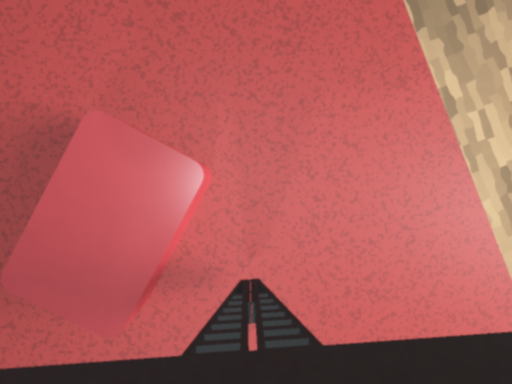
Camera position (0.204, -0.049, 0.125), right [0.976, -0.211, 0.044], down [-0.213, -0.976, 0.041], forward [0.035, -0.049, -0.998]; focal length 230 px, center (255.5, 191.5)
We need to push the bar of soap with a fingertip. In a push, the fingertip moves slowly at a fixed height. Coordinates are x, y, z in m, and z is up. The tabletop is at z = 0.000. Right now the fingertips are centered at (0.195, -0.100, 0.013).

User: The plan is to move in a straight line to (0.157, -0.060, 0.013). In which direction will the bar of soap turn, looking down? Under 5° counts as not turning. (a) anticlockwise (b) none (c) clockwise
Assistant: a

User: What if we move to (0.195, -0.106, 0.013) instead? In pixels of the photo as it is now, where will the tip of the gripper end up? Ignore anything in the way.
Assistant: (252, 299)

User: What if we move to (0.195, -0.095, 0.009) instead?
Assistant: (248, 275)
